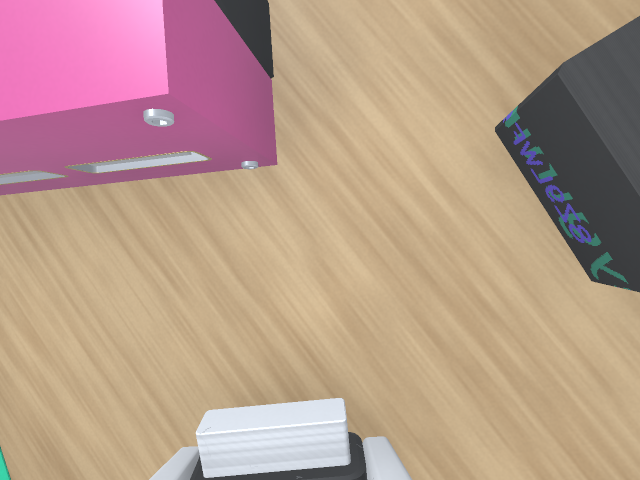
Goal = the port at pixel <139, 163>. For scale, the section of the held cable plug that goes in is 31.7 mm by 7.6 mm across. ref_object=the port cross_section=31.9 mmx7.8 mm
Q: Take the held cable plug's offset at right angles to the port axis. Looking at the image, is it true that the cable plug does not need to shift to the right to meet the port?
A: Yes
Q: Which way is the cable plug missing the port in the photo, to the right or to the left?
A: It's missing it to the right.
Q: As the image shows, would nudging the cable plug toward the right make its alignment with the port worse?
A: Yes
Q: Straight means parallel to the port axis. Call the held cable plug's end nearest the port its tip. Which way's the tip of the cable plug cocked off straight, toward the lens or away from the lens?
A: Toward
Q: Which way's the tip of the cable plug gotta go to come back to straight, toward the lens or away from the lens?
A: Away
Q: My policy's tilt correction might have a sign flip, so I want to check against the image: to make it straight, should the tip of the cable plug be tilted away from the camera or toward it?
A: The tip should be tilted away from the camera.
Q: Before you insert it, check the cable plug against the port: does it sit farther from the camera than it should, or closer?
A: Closer
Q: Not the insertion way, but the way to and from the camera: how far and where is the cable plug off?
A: 14.4 mm too close to the camera
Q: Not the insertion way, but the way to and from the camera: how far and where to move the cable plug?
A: 14.4 mm farther from the camera
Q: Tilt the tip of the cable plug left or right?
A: Right
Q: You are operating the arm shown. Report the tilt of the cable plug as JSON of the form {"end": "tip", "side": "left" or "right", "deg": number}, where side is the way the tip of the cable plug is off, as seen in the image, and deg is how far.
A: {"end": "tip", "side": "left", "deg": 5.1}
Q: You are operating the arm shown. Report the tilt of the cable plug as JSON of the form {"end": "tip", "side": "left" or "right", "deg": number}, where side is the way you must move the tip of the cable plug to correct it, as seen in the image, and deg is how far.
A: {"end": "tip", "side": "right", "deg": 5.1}
